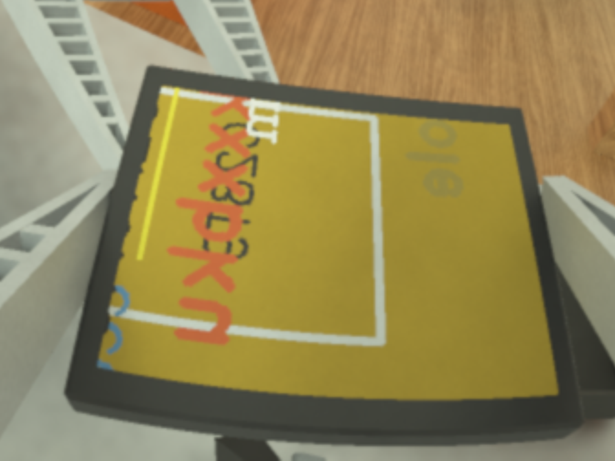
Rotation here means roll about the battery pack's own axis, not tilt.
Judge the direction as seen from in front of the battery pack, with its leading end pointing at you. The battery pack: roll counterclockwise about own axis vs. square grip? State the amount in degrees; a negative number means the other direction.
8

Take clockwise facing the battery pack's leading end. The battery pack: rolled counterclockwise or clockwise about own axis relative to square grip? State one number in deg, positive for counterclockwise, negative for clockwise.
8

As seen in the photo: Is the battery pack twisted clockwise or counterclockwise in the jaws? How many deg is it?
Clockwise, 8°

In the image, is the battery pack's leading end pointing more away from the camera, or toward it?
Away
